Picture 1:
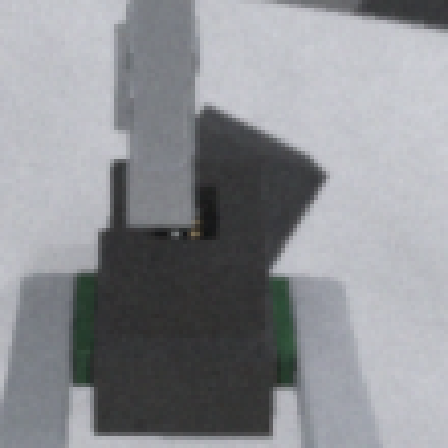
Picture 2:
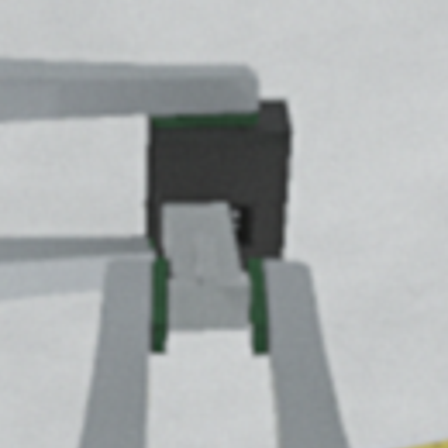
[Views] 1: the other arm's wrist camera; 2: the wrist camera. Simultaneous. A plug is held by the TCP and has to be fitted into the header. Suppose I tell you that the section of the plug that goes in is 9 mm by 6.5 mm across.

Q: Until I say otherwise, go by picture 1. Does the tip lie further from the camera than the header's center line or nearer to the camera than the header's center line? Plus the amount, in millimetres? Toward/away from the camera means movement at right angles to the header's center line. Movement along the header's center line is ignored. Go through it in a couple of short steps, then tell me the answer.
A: Picture 1: tip at (159, 203), header at (185, 211)
Picture 2: tip at (195, 223), header at (221, 225)
Let g be the gap along the axis, d the offset away from picture 1's camera, and s the offset to the right in picture 1
s ≈ -2.8 mm
In picture 1 it looks 0.7 mm out along the axis: 0.8 g + 0.61 d + 0.01 s = 0.7
In picture 2 it looks -3.7 mm across the axis (right is positive): 0.99 d - 0.15 s = -3.7
Solving: g = 4.1 mm, d = -4.2 mm
Answer: Nearer, 4.2 mm
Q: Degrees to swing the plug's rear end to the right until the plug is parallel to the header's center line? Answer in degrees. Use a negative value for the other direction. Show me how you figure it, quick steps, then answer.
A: Tip at (159, 203)
10 mm back along its center line: (160, 122)
If it were straight, that would be at (161, 124)
The difference has a component of 0.3 px to the left
At about 9.8 px/mm, that's 0.3 / 9.8 = 0.0 mm
Its rear end leans asin(0.0 / 10) = 0° that way
Answer: 0
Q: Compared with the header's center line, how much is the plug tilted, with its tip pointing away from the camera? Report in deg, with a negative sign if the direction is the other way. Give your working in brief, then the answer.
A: If it were straight, the plug would be seen about 53° from end-on
It's seen about 56° from end-on
Its rear end leans 56 - 53 = 3° further from the camera, so its tip points nearer to the camera
Answer: -3
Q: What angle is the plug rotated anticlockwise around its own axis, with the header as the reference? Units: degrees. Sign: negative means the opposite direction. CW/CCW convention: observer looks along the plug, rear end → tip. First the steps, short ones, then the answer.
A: Across its tip, its midline runs from (128, 203) to (190, 203)
Matched to the header, that would run from (128, 203) to (190, 204)
So it's rolled about 2° anticlockwise
Answer: 2
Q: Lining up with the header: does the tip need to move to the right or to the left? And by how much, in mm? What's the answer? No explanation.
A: Right, 2.8 mm
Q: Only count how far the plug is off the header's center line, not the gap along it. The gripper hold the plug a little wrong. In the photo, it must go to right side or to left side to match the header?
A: Right side
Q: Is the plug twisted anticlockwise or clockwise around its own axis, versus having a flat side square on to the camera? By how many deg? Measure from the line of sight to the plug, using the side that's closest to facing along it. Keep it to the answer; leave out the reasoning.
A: Anticlockwise, 2 degrees
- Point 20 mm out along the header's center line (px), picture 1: (190, 54)
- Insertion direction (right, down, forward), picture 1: [0.00, 0.87, 0.50]
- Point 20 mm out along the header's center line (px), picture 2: (230, 305)
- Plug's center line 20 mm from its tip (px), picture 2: (208, 304)
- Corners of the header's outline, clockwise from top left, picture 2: (190, 203), (256, 205), (253, 246), (188, 245)
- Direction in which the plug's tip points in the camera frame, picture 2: [-0.05, -0.40, 0.91]
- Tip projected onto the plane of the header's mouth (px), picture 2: (194, 207)
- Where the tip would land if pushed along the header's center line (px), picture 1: (158, 235)
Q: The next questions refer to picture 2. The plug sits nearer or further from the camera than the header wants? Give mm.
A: Nearer, 3.4 mm.
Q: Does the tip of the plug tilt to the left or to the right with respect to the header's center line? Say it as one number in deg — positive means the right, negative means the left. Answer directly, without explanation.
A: -3
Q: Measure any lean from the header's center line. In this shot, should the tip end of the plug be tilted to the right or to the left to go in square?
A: It should be tilted to the right.
